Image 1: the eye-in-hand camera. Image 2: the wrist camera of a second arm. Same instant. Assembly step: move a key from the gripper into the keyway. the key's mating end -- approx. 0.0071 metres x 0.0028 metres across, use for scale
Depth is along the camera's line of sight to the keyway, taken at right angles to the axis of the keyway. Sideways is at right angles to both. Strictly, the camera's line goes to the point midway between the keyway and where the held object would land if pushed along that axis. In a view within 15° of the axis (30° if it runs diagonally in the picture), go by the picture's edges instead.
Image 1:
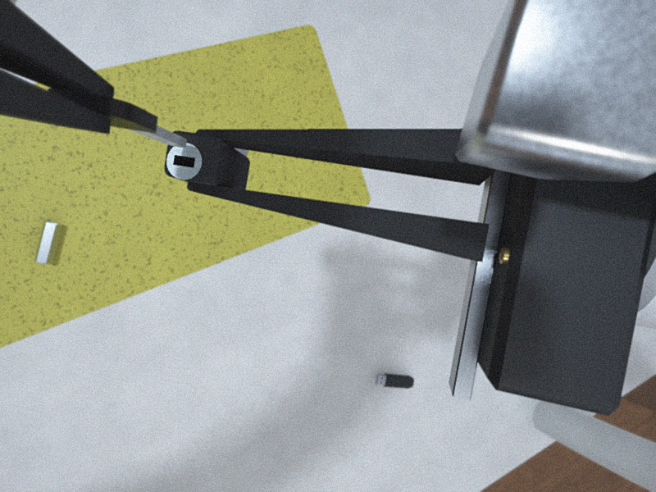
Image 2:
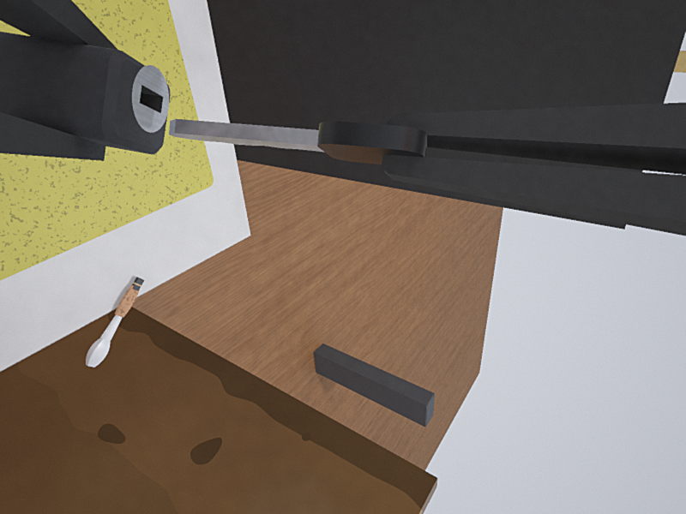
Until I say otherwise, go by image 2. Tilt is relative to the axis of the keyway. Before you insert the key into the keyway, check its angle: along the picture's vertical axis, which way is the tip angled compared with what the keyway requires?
Down
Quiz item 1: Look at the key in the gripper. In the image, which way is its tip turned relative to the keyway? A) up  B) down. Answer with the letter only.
B
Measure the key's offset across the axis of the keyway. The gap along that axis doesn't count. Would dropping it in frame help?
No
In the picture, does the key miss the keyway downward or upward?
It misses downward in the picture.
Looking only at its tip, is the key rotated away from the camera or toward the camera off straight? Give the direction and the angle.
Away from the camera, 5°
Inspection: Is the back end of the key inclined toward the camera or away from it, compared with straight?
The back end is inclined 5° toward the camera.
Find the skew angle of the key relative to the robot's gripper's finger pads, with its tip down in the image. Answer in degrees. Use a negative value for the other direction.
0
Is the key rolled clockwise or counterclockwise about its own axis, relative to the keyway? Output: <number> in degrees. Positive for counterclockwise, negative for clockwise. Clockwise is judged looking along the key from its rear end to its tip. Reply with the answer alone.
0
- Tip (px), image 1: [179, 143]
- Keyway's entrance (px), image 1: [184, 161]
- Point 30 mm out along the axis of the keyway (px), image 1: [133, 139]
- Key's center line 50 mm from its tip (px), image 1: [85, 103]
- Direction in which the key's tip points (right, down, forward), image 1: [0.03, -0.09, 1.00]
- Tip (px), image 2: [172, 129]
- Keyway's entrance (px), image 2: [151, 99]
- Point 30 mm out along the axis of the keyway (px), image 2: [291, 123]
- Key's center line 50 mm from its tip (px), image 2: [416, 149]
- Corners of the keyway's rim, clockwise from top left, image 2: [141, 84], [163, 96], [160, 113], [139, 102]
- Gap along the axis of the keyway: 5.5 mm
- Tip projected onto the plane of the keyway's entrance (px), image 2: [147, 124]
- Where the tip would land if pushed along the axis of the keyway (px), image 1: [187, 146]
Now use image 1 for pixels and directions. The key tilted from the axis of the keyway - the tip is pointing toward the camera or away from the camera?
Away
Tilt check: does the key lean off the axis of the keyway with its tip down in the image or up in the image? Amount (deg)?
Up, 2 degrees
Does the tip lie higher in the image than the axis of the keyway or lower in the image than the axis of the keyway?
Higher
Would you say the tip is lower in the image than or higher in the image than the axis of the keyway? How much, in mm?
Higher, 5.0 mm
